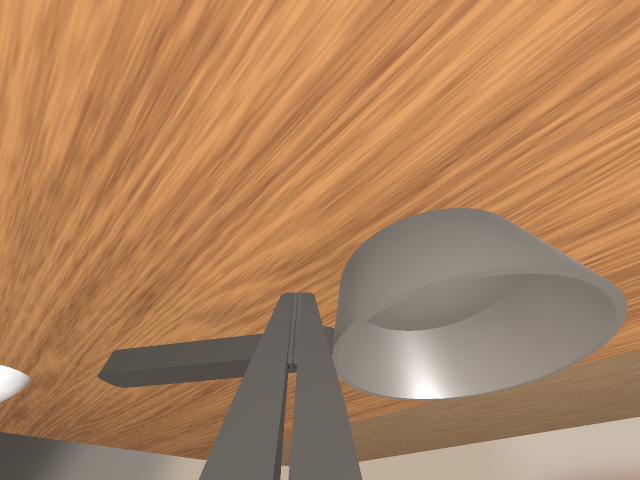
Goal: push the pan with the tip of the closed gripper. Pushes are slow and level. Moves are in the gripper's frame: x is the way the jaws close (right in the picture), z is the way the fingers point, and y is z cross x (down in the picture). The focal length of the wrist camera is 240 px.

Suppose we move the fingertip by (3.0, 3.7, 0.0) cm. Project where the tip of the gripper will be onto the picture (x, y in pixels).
(350, 332)

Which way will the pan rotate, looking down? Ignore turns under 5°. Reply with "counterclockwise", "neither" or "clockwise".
counterclockwise

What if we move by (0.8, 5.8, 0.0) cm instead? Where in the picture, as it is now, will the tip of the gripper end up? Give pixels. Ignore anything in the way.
(314, 349)

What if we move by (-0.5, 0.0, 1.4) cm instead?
(291, 274)

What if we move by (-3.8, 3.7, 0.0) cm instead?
(239, 333)

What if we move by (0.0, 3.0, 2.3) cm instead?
(302, 295)

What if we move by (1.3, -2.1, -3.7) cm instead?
(326, 345)

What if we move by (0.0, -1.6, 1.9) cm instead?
(299, 248)
